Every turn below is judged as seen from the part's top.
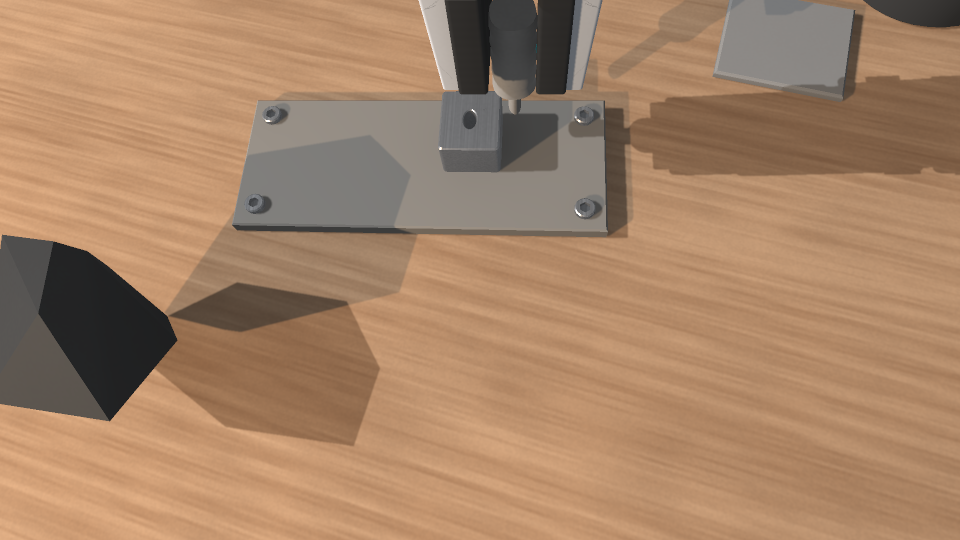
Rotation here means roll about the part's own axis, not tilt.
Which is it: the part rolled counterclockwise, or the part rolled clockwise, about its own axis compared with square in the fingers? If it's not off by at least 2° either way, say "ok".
counterclockwise
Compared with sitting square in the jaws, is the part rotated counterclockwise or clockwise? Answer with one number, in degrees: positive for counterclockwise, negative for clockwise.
8
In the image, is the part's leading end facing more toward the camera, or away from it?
away
